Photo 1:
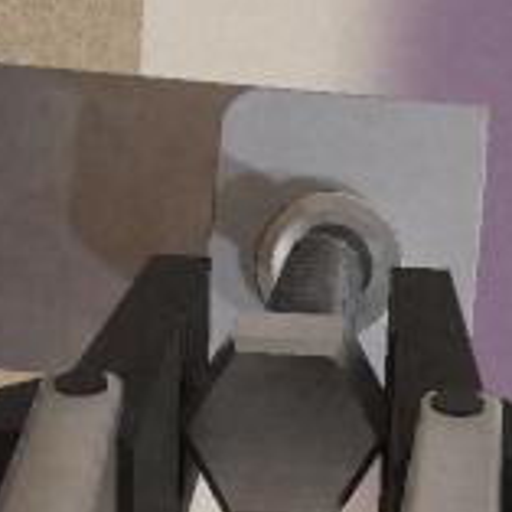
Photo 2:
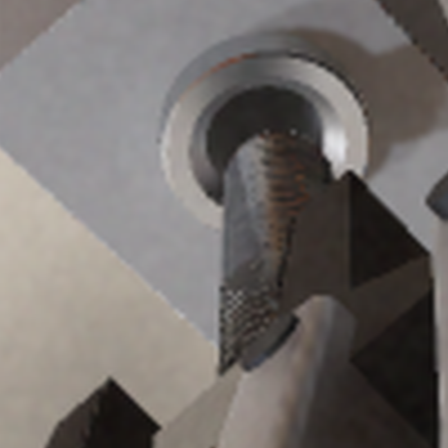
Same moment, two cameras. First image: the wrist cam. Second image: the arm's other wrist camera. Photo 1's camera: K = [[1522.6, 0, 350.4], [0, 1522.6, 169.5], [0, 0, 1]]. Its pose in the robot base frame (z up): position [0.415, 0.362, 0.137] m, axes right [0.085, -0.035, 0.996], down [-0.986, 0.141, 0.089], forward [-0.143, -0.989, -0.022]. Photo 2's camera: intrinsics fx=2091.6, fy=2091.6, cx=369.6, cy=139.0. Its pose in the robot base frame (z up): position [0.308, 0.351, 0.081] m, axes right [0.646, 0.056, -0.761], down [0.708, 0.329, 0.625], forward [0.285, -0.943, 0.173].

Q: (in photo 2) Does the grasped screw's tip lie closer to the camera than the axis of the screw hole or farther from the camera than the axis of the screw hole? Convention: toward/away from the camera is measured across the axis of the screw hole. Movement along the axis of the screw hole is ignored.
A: Closer

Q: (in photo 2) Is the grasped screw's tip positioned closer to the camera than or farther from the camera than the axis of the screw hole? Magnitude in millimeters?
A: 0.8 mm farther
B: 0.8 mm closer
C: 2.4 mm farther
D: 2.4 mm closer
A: B

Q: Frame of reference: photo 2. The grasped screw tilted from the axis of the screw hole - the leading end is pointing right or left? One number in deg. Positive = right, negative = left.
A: 4

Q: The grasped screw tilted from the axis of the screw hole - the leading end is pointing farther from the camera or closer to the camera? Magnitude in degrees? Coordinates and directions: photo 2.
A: Farther, 8 deg

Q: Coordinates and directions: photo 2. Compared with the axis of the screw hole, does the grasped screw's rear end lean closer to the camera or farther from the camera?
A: Closer
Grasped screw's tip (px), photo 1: [321, 273]
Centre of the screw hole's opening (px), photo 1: [329, 266]
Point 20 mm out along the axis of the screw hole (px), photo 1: [323, 274]
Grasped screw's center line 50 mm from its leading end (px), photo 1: [299, 364]
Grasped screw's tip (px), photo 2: [279, 181]
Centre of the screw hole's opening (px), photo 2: [267, 148]
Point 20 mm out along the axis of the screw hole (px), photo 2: [289, 234]
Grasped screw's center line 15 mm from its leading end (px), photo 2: [281, 233]
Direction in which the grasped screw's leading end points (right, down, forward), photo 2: [-0.05, -0.33, 0.94]
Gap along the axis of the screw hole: 9.5 mm
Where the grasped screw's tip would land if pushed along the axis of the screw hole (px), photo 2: [269, 142]
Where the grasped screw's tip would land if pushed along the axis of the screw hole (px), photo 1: [324, 269]

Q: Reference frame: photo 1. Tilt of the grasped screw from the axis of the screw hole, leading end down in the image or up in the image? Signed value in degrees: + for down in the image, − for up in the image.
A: -9
